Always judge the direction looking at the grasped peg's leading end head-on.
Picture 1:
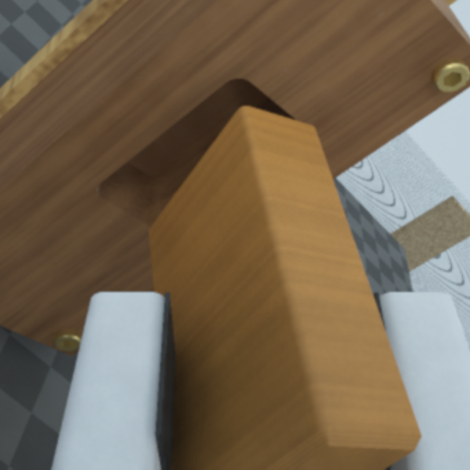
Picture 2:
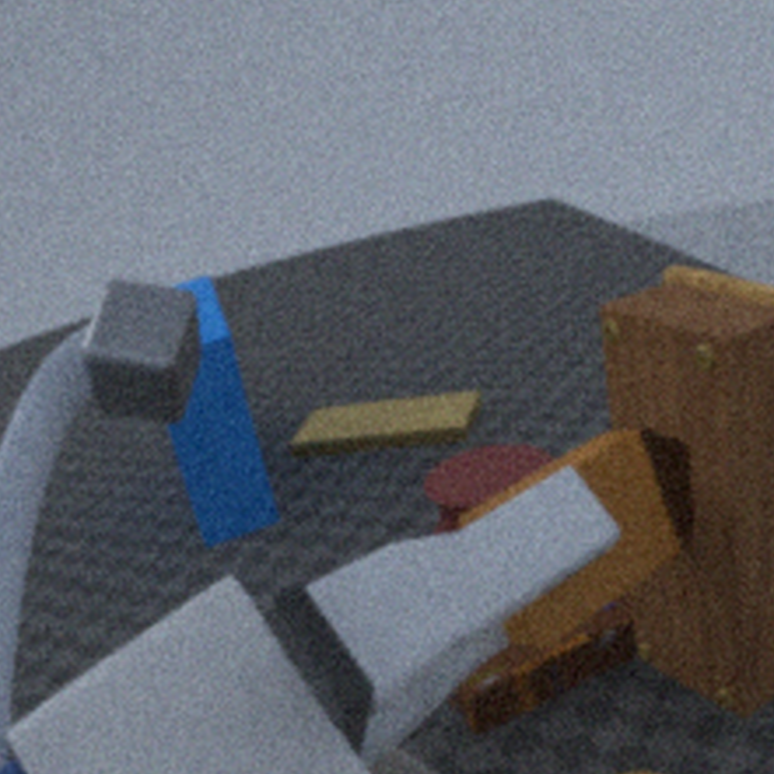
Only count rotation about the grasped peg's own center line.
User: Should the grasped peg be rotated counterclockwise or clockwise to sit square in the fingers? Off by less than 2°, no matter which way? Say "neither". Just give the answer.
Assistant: clockwise
